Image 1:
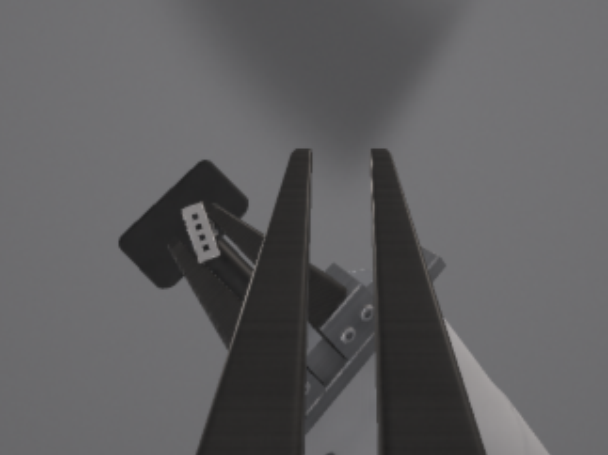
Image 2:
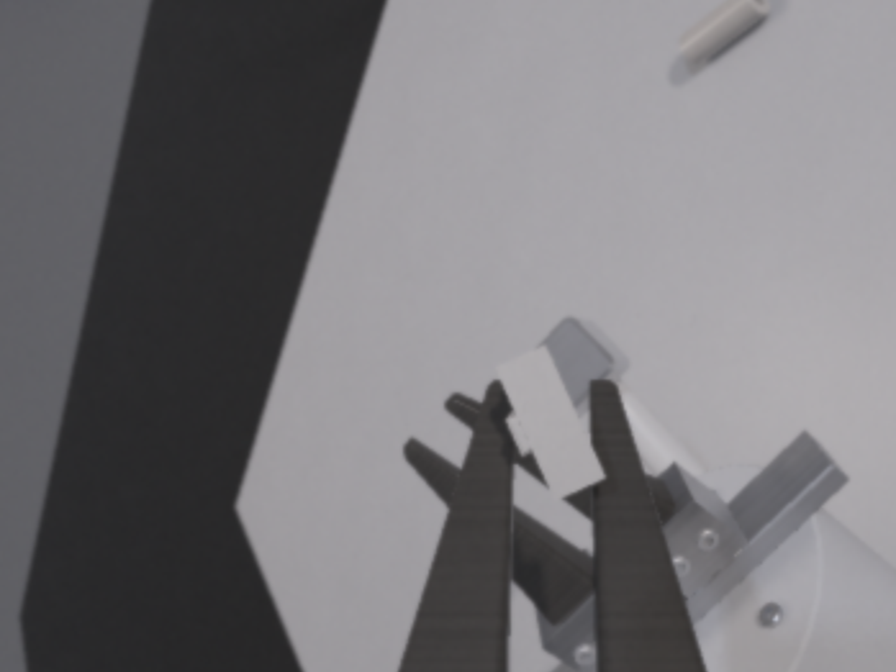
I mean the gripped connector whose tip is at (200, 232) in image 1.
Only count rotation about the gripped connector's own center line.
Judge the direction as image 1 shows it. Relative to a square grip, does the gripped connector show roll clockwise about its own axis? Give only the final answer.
yes
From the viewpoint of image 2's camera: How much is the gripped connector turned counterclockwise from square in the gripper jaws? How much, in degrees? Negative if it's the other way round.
24
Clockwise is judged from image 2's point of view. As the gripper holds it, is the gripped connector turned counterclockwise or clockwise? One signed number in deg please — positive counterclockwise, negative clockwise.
24
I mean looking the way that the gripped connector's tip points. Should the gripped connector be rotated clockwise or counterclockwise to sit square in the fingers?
clockwise
